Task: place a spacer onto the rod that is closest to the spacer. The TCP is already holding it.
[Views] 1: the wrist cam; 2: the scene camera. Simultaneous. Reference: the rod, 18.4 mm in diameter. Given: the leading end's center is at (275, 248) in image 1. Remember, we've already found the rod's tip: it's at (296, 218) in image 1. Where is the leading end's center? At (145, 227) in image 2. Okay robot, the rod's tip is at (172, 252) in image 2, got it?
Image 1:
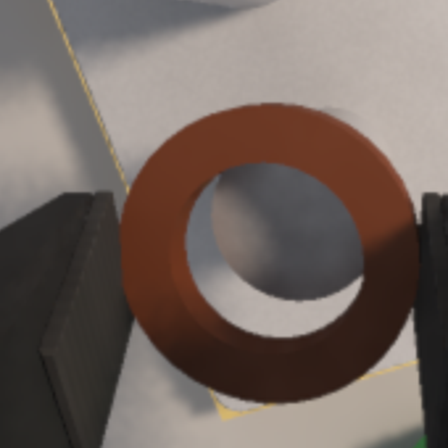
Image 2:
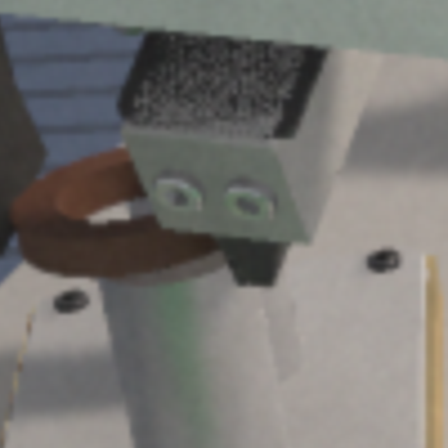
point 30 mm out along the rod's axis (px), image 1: (236, 307)
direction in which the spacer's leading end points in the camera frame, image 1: [0.12, -0.21, 0.97]
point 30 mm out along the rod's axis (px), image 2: (123, 13)
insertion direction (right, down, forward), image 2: [0.10, 0.87, 0.48]
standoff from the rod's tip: 4 mm
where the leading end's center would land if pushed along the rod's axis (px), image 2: (152, 260)
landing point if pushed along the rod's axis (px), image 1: (282, 239)
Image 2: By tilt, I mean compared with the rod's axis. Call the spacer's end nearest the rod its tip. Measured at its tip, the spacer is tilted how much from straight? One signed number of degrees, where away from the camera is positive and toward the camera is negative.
-2°
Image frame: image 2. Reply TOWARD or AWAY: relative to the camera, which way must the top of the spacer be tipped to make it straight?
TOWARD
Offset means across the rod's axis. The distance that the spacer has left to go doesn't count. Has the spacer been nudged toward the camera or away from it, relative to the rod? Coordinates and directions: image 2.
Toward it
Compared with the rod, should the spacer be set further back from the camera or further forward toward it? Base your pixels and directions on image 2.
Further back
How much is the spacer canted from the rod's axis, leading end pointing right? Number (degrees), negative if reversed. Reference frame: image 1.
+2
